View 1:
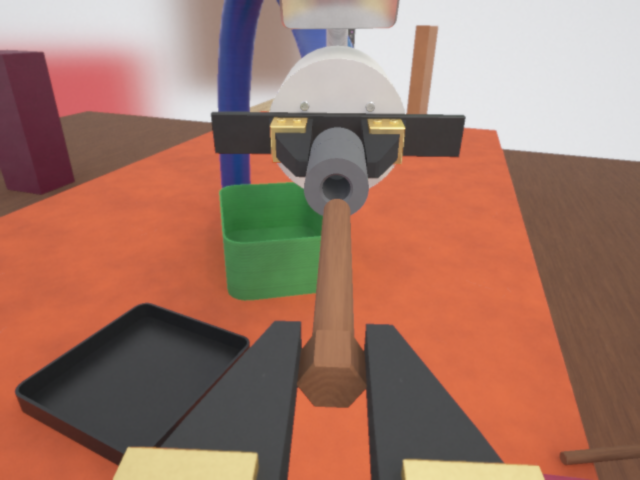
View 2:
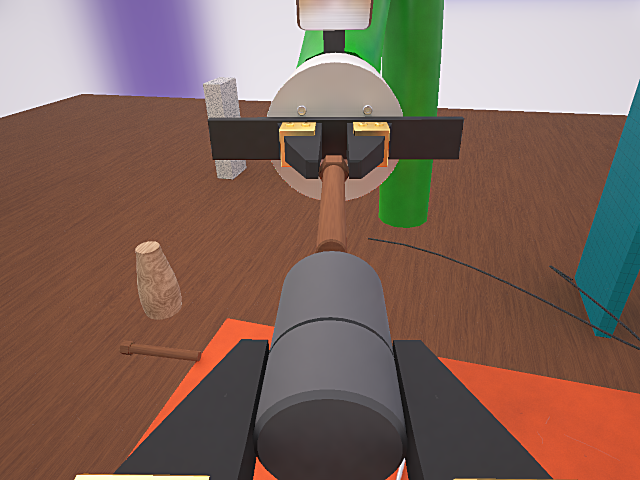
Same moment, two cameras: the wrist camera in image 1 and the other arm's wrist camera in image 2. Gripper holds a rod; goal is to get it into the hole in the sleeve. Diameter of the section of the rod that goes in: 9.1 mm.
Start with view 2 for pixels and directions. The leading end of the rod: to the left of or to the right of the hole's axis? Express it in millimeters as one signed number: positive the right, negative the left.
-0.5

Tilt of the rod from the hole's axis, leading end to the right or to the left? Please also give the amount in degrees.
left, 0.1 degrees

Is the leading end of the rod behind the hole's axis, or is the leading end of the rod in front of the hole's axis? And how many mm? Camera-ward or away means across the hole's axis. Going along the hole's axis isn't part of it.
in front, 0.6 mm

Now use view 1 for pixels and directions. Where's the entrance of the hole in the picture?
(336, 189)

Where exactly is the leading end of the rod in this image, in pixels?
(336, 210)

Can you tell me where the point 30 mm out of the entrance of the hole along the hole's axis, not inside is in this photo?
(335, 225)

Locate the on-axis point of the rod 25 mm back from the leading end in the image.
(335, 247)

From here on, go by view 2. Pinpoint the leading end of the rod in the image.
(331, 254)

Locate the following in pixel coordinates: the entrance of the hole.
(332, 295)

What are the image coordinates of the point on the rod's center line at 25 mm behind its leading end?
(332, 217)

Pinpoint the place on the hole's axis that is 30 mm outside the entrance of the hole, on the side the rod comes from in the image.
(333, 239)

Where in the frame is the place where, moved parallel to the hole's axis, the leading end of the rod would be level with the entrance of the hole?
(330, 293)

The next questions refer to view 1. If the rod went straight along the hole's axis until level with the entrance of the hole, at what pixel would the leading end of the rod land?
(337, 188)

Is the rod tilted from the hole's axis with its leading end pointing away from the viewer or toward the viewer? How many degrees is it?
away, 0.4 degrees
